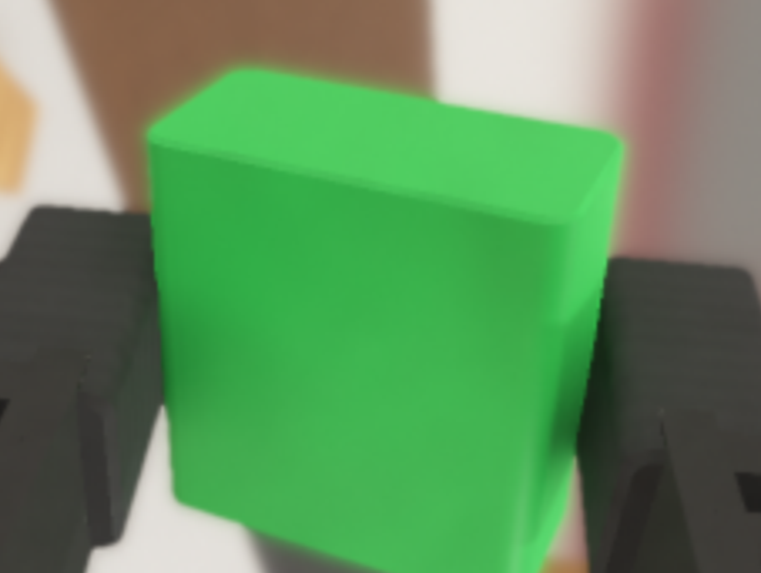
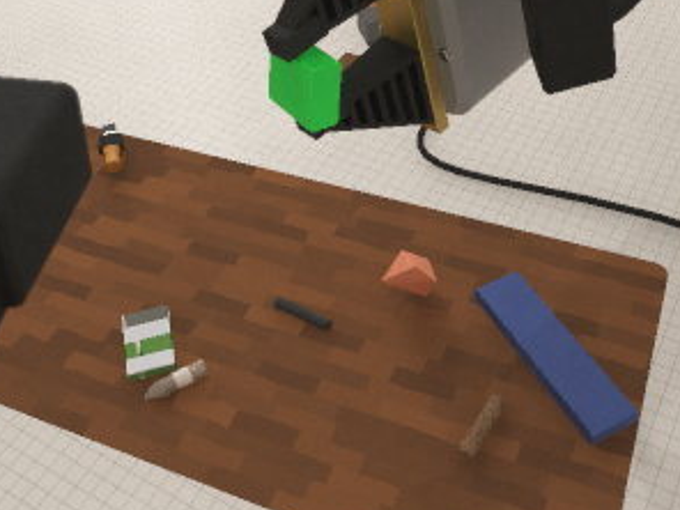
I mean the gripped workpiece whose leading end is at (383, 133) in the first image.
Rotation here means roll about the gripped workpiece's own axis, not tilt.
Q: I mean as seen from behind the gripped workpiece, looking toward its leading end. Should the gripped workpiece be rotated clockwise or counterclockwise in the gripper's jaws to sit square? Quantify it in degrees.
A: Clockwise, 19°
